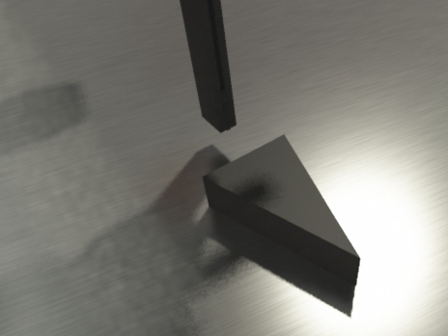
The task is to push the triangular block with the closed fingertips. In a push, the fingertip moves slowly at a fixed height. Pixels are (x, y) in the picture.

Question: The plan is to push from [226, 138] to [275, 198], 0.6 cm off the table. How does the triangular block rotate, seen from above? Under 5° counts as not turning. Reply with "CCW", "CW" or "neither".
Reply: neither
